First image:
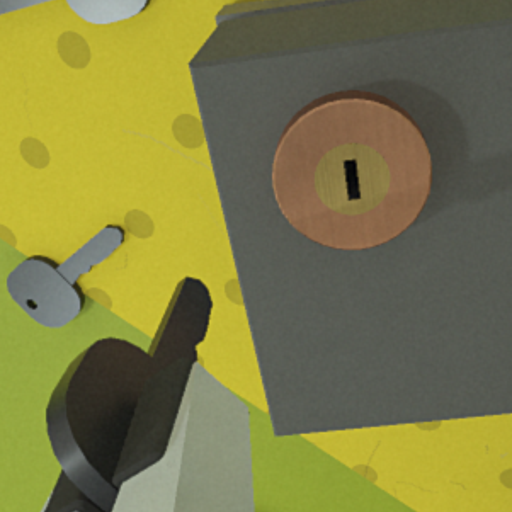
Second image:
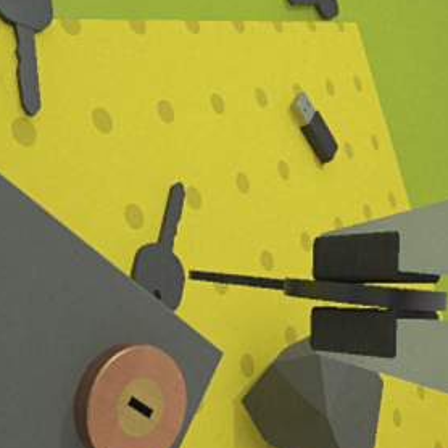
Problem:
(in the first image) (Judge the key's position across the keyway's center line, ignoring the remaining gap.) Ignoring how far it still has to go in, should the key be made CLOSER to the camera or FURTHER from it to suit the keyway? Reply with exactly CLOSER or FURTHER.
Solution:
CLOSER
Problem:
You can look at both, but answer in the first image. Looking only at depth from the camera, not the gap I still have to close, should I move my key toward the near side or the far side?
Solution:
Toward the near side.
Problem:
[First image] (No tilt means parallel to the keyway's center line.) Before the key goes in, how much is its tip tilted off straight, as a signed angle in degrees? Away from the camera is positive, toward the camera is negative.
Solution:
+5°
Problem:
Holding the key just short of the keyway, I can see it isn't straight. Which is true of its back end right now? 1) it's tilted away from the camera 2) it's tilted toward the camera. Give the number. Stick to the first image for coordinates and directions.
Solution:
2
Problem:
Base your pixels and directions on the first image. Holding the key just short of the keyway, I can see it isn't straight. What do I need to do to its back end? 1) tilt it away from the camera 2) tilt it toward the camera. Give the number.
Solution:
1
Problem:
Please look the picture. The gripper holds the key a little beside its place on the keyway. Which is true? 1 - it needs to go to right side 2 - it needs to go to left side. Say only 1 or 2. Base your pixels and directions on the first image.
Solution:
1
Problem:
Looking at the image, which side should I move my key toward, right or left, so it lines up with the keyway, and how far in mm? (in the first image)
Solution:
Right, 22.8 mm
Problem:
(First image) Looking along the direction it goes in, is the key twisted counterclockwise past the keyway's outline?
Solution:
Yes.
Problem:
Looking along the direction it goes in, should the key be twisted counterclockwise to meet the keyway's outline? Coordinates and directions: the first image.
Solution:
No.
